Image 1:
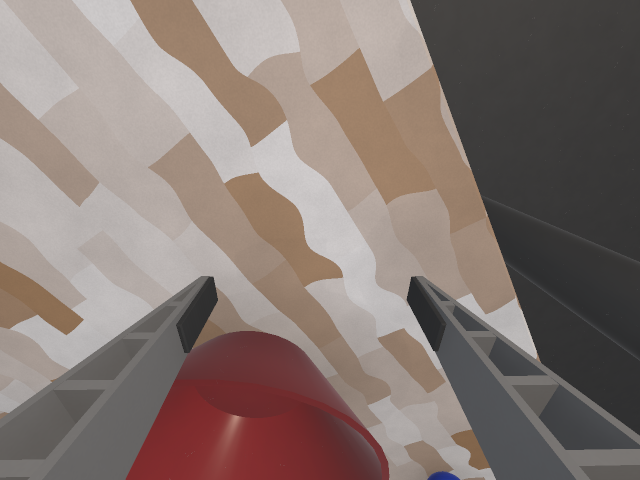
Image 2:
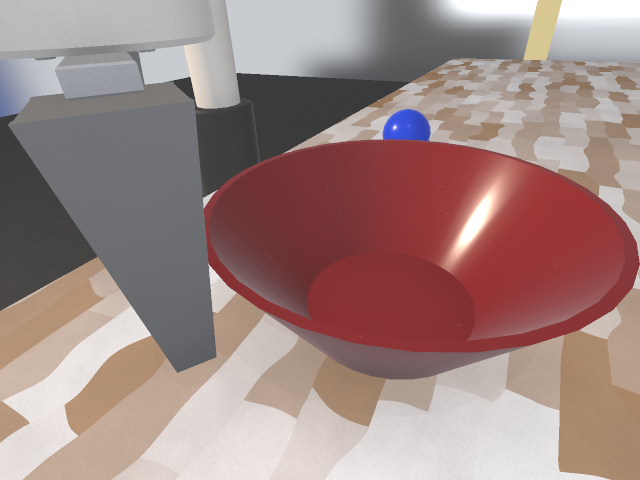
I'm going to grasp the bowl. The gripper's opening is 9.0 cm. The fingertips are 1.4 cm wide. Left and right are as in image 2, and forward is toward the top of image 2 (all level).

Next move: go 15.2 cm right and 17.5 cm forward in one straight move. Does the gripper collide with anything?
Yes
